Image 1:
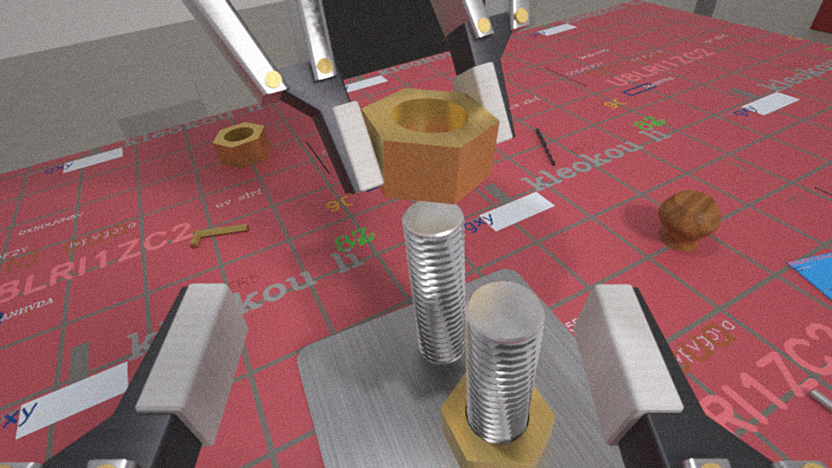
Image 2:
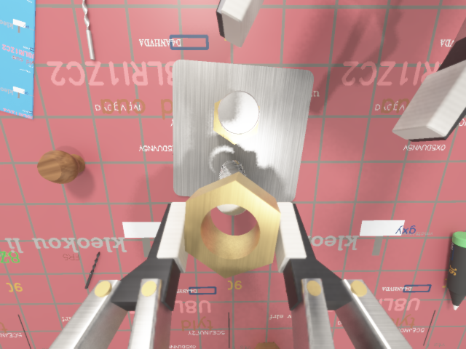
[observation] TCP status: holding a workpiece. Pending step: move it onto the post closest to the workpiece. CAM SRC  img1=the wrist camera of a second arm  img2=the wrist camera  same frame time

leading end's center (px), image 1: [426, 169]
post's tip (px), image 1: [432, 215]
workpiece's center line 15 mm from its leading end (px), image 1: [428, 130]
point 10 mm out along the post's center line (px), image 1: [431, 194]
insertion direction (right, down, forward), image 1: [0.08, 0.75, 0.65]
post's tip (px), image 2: [232, 199]
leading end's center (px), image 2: [234, 213]
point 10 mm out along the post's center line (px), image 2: [232, 205]
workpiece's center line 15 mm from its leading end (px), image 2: [231, 226]
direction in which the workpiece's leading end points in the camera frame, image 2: [0.09, -0.22, 0.97]
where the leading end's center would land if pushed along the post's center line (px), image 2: [233, 199]
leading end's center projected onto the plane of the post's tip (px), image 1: [430, 216]

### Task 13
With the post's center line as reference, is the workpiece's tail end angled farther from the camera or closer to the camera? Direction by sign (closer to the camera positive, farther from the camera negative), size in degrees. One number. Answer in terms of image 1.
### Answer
-1

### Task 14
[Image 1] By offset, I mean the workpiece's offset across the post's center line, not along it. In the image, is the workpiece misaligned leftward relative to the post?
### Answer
Yes

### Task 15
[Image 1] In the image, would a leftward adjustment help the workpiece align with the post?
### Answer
No

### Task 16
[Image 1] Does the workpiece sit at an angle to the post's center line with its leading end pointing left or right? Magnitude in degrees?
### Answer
6° left

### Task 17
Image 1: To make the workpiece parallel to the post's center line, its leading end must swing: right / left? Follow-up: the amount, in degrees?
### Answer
6° right
